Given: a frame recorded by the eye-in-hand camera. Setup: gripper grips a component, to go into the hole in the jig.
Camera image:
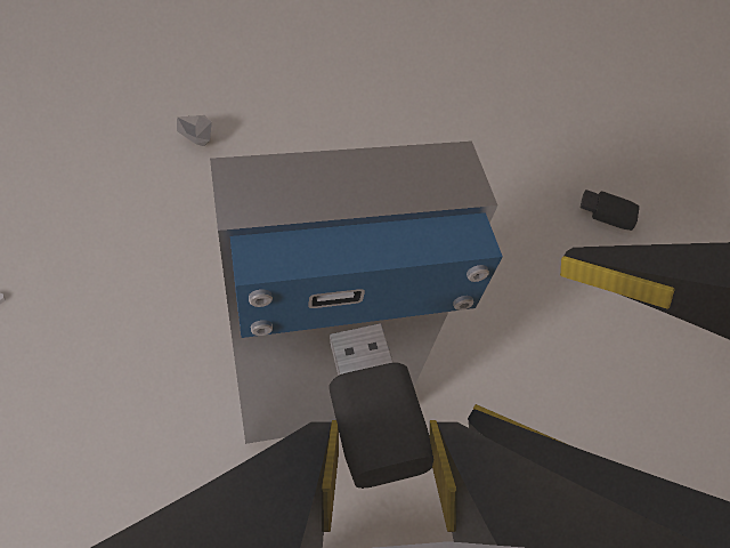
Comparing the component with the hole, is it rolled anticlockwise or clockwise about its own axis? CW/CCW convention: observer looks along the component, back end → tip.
anticlockwise

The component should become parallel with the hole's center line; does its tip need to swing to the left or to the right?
right

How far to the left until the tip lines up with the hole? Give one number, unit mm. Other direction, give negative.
2.7

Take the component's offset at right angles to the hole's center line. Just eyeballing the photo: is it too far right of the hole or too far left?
It's too far right.

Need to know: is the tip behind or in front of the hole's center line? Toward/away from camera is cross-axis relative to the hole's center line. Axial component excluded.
in front

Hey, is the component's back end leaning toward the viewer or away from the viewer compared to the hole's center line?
toward

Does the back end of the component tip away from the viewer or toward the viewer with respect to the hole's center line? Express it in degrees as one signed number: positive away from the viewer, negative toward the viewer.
-7
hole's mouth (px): [336, 298]
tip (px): [355, 333]
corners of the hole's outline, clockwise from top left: [312, 296], [361, 290], [359, 301], [311, 306]
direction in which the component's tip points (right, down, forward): [-0.24, -0.76, 0.60]
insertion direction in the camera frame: [-0.21, -0.84, 0.50]

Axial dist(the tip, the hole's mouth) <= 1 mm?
no
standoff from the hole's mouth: 16.7 mm
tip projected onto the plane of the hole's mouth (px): [341, 272]
